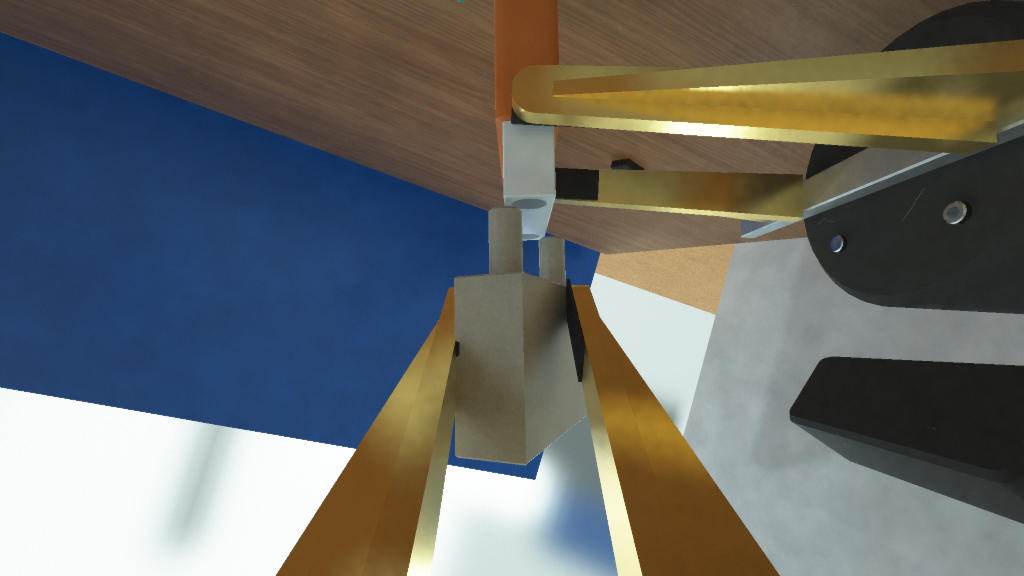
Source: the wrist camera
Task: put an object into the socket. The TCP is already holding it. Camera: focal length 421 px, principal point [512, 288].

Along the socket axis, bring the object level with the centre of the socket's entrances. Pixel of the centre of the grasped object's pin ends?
[531, 222]
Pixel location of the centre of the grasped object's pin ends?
[531, 226]
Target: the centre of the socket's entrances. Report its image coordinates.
[527, 222]
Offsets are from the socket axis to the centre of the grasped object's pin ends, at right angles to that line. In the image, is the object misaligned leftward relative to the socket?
No
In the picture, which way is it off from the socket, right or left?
right
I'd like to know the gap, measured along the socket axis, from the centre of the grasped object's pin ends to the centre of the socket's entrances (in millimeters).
0.9 mm
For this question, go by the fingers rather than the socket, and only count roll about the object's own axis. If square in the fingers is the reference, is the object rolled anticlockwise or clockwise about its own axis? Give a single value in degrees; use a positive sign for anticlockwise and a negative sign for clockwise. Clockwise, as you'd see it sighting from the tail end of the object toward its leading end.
22
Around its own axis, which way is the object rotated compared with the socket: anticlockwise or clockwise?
anticlockwise
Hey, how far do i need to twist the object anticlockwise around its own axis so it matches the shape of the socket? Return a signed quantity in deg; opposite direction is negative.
-22
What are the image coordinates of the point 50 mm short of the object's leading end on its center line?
[536, 422]
